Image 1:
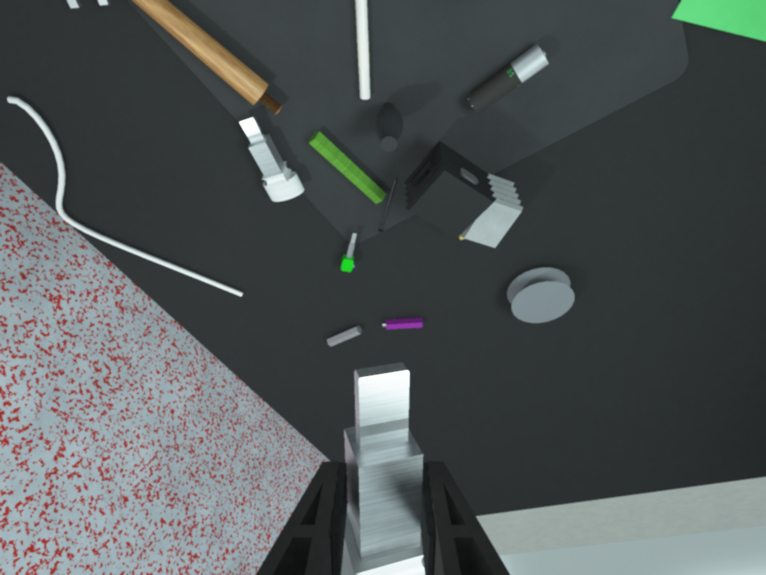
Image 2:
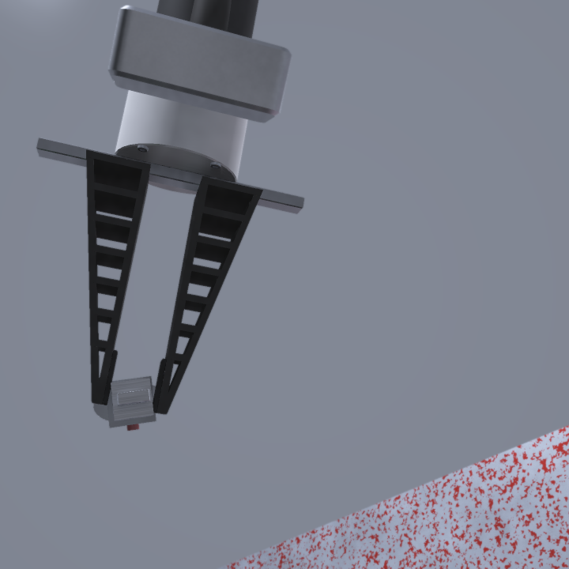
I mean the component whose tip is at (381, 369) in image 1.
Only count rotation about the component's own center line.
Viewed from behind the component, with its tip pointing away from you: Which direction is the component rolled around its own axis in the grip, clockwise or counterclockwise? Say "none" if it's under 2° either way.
clockwise
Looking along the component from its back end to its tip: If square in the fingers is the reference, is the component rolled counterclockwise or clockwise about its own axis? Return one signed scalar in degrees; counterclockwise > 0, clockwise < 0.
-17
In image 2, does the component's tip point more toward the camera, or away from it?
toward
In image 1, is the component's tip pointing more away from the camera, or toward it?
toward
